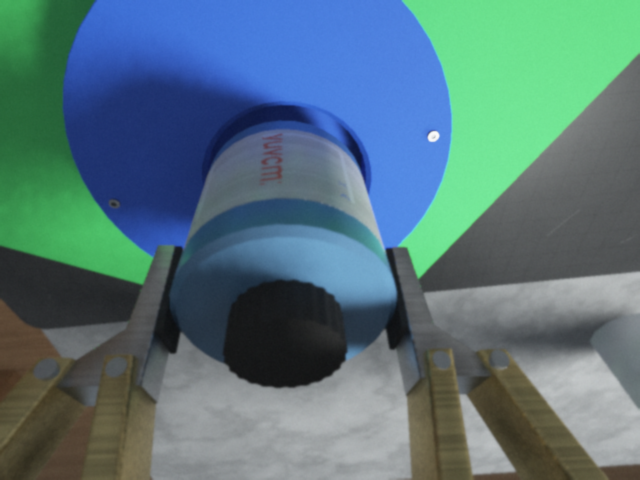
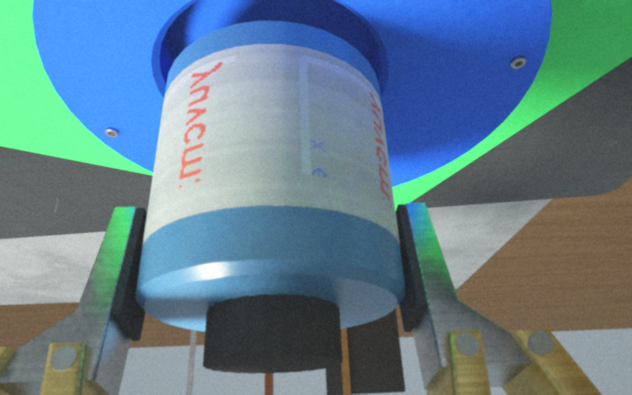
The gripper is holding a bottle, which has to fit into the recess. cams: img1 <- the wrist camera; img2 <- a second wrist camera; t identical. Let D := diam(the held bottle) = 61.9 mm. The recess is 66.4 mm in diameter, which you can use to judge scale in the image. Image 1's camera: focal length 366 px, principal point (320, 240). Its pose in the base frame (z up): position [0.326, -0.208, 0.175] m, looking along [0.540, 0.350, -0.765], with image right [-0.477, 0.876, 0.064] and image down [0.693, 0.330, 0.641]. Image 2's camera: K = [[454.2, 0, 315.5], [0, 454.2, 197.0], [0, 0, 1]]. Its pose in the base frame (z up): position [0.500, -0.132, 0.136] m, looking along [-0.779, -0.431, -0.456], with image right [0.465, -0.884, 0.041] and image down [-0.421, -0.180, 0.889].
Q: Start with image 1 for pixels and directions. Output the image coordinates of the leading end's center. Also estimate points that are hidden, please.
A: (286, 192)

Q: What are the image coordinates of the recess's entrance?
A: (288, 185)

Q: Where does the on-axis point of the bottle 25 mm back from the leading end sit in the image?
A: (286, 230)

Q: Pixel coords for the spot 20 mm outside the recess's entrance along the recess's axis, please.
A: (288, 213)

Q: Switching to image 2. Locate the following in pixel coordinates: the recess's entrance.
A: (272, 83)

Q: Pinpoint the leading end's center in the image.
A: (275, 98)

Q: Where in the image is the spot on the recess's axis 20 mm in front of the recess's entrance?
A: (272, 137)

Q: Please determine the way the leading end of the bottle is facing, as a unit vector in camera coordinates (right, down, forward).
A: [-0.04, -0.89, 0.46]

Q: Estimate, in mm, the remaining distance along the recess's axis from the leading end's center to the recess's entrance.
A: 5.8 mm

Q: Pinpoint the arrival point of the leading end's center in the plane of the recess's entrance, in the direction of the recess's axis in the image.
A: (275, 83)

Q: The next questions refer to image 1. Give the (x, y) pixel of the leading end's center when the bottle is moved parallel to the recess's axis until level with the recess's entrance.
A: (286, 185)

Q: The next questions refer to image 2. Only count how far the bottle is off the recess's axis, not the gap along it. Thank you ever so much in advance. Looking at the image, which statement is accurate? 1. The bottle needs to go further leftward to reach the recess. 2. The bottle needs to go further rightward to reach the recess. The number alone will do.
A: 1

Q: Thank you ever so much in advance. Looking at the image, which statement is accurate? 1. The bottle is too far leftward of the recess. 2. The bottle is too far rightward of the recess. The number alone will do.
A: 2

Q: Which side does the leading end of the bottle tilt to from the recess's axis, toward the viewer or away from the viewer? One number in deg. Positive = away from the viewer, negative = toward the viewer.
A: 0

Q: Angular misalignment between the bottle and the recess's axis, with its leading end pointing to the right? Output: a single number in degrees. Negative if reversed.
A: 0

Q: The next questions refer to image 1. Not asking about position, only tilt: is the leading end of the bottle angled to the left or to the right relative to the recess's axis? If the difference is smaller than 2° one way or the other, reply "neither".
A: neither

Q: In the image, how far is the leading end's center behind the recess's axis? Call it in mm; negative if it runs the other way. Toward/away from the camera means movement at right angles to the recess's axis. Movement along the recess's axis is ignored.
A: -0.2

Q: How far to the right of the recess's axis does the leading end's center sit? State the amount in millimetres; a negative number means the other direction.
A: -0.7
